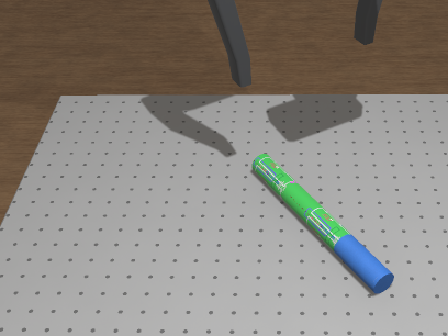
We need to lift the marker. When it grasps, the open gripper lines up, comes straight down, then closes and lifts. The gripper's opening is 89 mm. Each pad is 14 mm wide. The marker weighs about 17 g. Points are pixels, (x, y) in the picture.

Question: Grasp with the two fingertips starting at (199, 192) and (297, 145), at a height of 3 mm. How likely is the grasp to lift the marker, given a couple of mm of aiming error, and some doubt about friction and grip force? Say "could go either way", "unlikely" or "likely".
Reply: could go either way
